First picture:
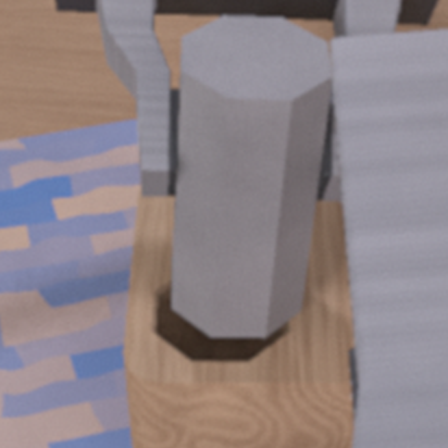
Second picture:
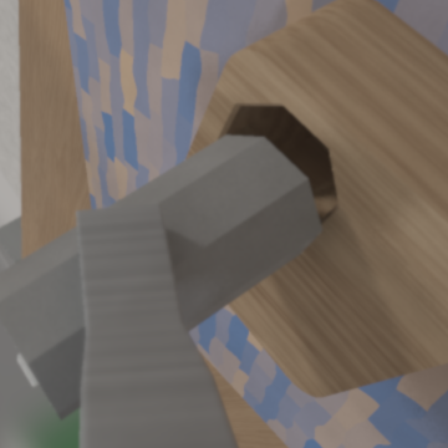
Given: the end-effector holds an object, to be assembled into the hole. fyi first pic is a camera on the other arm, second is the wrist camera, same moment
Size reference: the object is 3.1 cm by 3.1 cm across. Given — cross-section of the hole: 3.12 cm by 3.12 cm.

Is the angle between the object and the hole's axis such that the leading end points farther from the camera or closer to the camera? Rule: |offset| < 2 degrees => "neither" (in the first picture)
neither
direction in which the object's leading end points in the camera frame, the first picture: [-0.09, 0.77, 0.63]

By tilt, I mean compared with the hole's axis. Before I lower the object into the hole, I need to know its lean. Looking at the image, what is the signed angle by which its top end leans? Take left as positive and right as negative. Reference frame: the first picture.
-3.3°

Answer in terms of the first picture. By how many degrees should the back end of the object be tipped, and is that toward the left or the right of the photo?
3.3°, toward the left.
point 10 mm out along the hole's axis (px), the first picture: (220, 281)
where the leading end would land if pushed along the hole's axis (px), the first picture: (235, 302)

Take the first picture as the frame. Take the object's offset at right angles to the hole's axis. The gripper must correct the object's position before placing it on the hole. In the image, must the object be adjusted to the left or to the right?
To the left

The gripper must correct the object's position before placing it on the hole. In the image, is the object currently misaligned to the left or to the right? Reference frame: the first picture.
To the right
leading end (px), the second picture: (262, 194)
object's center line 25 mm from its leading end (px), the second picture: (180, 248)
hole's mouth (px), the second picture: (272, 169)

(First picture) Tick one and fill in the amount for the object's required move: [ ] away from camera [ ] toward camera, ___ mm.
Toward camera, 3.0 mm
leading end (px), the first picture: (235, 290)
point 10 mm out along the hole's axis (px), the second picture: (240, 189)
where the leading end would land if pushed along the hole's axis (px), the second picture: (275, 186)
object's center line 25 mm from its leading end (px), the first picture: (242, 212)
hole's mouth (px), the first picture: (220, 311)

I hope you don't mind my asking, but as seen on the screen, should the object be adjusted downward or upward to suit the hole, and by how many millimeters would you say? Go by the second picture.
Upward, 3.8 mm

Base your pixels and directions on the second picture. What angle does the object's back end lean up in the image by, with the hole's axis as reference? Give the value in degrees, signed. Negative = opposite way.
-0.8
